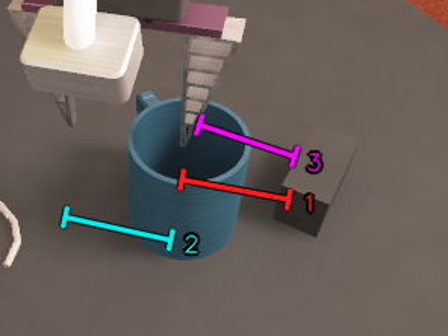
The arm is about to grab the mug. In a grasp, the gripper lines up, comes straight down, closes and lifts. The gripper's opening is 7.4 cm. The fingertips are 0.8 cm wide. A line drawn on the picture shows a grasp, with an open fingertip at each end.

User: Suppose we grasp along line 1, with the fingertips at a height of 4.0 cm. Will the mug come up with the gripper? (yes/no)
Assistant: yes
